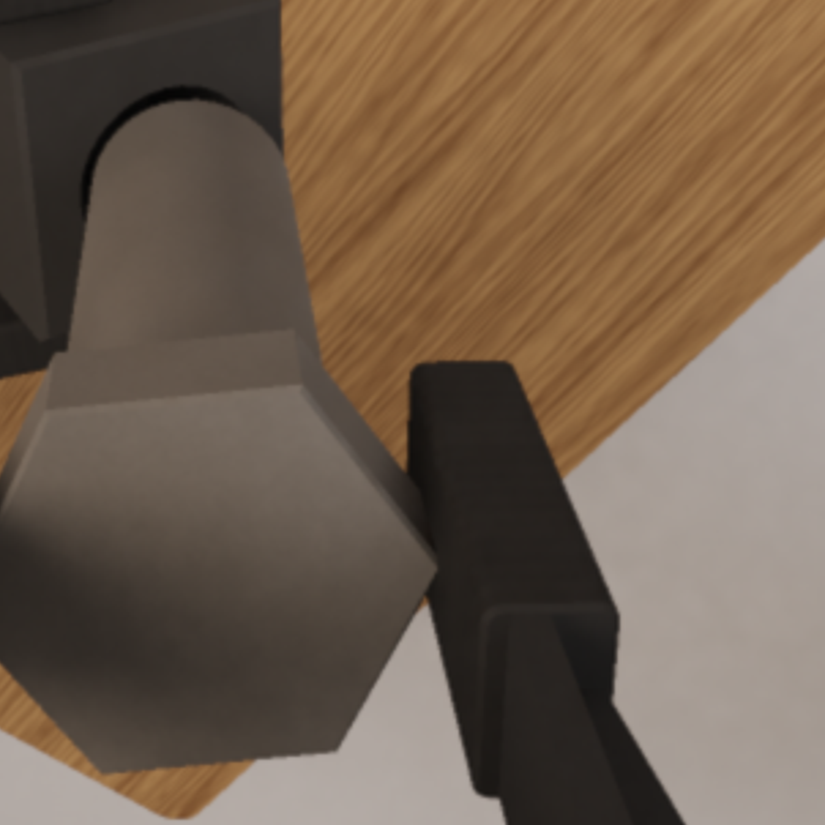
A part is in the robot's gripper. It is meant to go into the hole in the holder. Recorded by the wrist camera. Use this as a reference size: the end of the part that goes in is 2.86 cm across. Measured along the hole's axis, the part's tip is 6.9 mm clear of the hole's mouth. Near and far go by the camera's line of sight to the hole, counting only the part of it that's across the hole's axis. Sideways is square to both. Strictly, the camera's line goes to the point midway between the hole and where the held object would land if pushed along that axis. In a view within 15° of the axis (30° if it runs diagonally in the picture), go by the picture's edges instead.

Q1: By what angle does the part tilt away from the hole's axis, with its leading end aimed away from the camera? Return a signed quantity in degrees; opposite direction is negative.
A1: 25

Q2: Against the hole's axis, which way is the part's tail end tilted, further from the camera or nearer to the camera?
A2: nearer

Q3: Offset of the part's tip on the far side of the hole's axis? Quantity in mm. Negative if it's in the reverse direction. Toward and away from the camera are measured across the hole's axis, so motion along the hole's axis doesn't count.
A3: 0.0
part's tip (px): (191, 195)
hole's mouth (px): (169, 176)
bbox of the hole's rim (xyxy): [80, 86, 254, 264]
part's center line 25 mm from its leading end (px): (192, 260)
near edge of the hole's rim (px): (109, 122)
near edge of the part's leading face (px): (126, 123)
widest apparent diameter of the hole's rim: 196 px
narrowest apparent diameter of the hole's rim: 155 px
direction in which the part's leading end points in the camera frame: [-0.01, -0.36, 0.93]
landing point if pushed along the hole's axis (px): (169, 176)
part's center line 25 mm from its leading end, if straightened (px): (278, 274)
